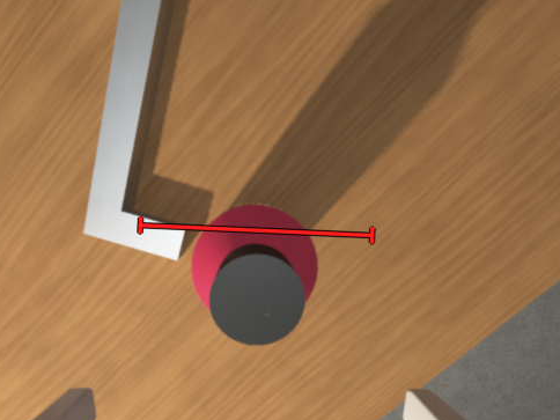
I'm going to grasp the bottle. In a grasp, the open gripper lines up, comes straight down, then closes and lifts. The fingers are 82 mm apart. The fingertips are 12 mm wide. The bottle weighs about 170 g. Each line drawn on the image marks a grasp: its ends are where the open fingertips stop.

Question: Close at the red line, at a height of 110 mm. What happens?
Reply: It slips out as the fingers close.
